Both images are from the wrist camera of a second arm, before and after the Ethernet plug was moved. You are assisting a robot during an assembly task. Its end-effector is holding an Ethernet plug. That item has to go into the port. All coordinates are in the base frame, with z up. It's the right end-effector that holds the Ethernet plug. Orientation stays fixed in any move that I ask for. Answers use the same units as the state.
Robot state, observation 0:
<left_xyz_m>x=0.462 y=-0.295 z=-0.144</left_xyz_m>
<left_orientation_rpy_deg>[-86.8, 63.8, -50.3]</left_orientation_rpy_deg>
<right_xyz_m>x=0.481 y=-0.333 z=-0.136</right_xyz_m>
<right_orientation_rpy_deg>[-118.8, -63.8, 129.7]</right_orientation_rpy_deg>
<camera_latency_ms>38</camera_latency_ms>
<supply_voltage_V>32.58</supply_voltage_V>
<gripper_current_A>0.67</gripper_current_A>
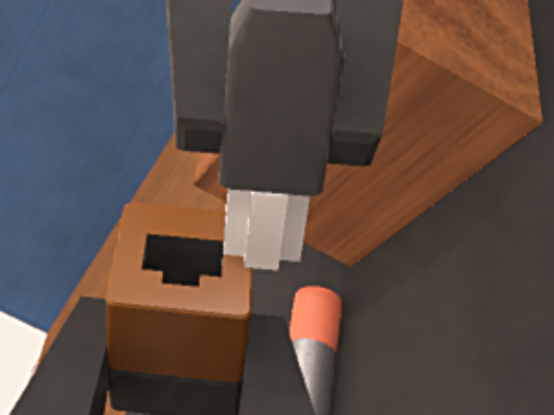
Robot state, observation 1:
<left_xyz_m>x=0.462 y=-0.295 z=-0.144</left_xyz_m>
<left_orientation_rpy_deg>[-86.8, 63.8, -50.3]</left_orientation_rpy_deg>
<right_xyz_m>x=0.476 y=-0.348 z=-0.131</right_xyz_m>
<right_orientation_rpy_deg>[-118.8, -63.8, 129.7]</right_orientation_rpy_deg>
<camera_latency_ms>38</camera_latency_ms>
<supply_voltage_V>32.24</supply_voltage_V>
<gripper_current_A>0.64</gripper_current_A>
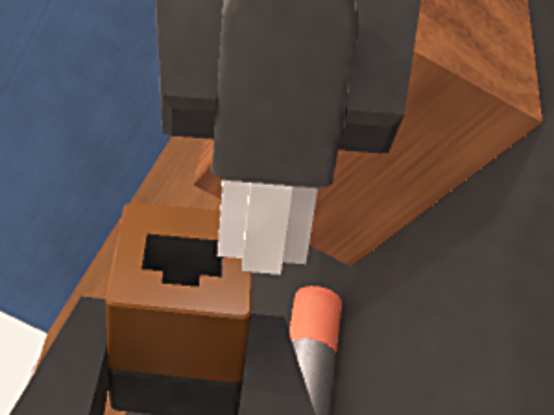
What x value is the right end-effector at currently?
0.476
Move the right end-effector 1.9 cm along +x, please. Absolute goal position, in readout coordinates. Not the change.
x=0.495 y=-0.348 z=-0.131
